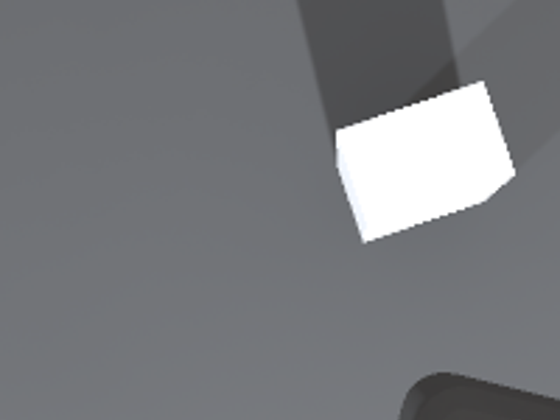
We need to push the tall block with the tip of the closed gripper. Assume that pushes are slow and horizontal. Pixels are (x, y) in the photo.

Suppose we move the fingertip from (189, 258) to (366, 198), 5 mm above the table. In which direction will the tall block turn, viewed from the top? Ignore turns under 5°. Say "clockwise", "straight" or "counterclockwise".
straight
